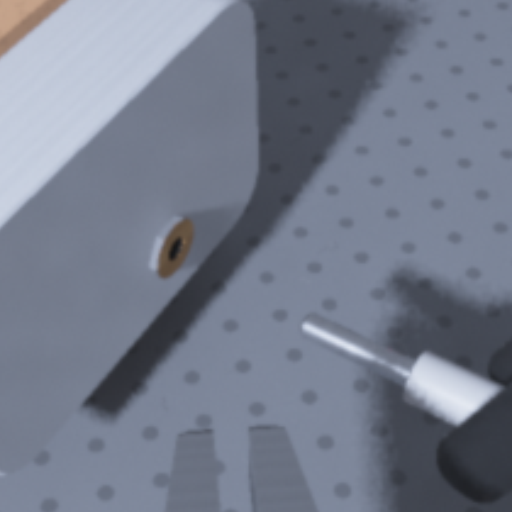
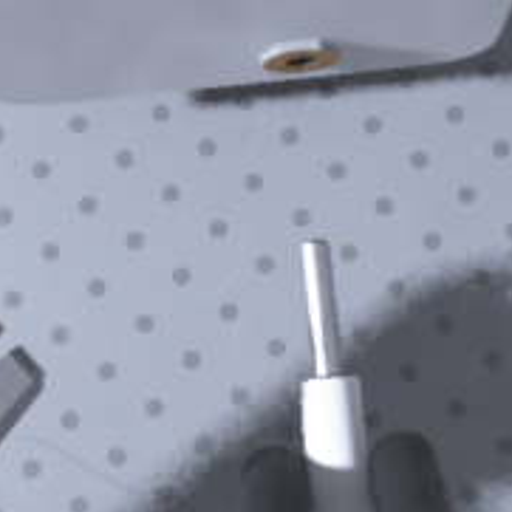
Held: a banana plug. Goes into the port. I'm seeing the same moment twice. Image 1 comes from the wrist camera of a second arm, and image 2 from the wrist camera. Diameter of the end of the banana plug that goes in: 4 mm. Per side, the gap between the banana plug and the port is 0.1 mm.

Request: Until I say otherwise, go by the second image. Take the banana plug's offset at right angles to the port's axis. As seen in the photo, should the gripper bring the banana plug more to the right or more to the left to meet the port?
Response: It should bring it more to the right.
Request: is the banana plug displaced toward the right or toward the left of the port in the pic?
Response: toward the left
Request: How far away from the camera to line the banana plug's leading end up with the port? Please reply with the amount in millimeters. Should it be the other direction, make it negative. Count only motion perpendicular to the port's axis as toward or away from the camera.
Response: -2.1
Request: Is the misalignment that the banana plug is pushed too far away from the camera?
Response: Yes
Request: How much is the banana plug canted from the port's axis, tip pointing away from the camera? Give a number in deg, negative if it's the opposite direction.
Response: 0
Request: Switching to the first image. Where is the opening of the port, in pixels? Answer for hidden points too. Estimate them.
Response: (175, 248)
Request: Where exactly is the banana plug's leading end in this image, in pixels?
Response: (304, 323)
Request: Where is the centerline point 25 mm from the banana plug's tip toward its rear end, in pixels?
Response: (462, 397)
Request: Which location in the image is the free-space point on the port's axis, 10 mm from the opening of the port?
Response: (230, 274)
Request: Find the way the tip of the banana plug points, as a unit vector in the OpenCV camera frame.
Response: [-0.83, -0.37, 0.42]
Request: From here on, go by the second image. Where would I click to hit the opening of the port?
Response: (301, 61)
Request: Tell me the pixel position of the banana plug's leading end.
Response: (313, 241)
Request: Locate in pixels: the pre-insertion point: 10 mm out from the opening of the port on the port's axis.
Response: (309, 136)
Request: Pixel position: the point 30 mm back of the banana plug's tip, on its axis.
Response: (339, 474)
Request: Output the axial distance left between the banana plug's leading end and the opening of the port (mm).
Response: 23.4 mm
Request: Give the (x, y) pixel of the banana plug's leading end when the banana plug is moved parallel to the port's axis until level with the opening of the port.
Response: (294, 66)
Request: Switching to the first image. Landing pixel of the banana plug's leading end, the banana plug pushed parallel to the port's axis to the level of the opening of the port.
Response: (173, 261)
